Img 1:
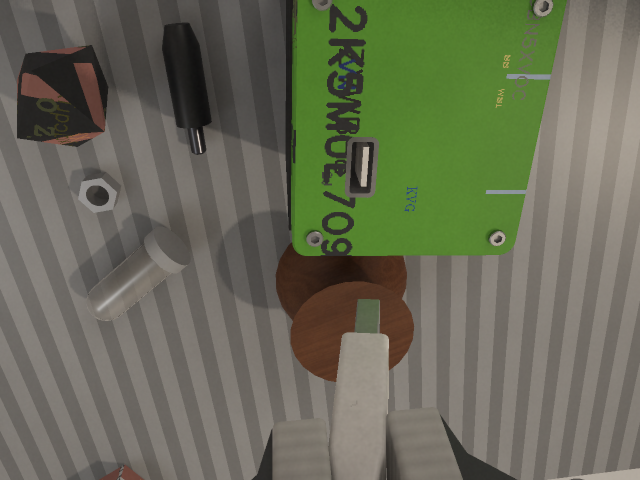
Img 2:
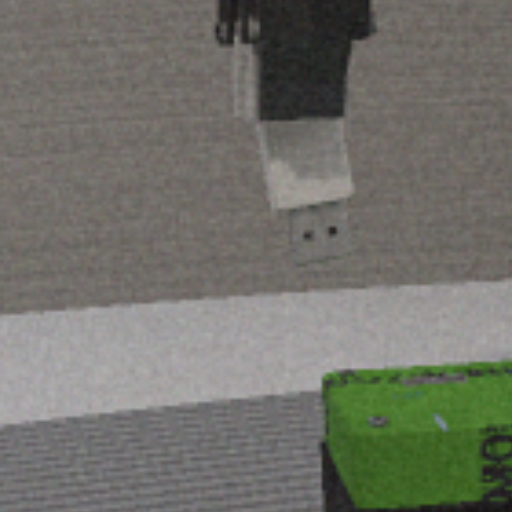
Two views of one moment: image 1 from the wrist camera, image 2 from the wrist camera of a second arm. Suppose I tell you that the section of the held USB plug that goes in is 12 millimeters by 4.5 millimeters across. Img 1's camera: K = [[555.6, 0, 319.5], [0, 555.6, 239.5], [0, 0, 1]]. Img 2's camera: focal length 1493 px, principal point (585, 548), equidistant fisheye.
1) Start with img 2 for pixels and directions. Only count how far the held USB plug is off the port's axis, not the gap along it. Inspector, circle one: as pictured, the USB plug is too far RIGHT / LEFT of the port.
Left

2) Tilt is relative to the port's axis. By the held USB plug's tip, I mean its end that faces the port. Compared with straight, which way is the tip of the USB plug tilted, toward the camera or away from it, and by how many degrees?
Toward the camera, 9°

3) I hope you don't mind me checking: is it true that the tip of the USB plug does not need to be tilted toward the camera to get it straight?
Yes

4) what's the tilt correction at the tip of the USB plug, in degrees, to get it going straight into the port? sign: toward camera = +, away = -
-9°

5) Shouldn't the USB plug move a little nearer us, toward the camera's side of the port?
No

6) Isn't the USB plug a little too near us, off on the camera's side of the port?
Yes

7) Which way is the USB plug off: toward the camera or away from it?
Toward the camera, 2.8 mm.

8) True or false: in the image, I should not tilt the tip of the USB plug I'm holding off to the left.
False
